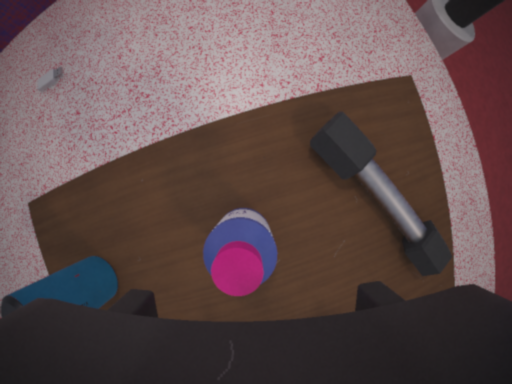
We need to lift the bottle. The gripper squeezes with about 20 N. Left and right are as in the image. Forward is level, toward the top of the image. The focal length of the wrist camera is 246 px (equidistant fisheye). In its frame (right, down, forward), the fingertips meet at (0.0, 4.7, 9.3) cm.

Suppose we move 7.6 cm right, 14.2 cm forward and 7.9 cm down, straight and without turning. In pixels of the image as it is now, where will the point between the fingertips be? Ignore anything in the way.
(350, 69)

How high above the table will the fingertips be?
6.1 cm

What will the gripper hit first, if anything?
Nothing

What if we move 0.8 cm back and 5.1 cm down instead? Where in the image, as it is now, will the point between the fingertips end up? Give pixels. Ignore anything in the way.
(255, 278)

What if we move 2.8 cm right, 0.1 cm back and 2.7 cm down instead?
(309, 282)

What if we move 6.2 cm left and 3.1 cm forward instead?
(110, 230)

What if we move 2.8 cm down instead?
(255, 282)

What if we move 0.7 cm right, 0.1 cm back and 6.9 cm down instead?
(265, 259)

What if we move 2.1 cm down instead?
(255, 287)

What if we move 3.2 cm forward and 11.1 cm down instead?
(254, 206)

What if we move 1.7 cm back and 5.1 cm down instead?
(255, 292)
